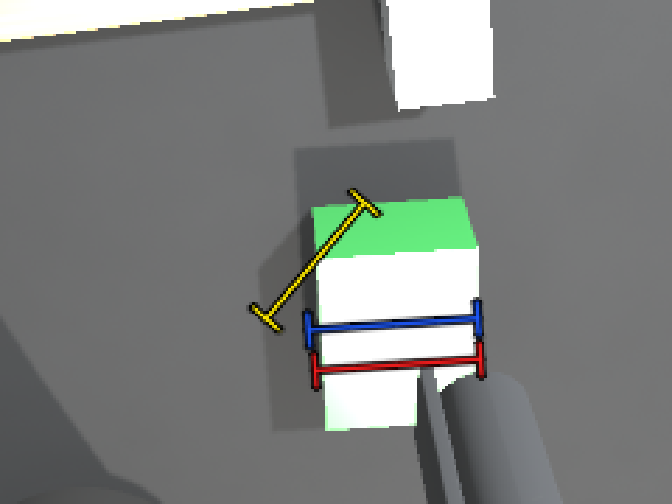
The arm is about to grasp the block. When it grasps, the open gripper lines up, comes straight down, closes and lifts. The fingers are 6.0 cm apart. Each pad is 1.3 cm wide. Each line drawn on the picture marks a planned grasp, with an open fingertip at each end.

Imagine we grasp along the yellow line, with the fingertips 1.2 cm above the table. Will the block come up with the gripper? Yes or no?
No
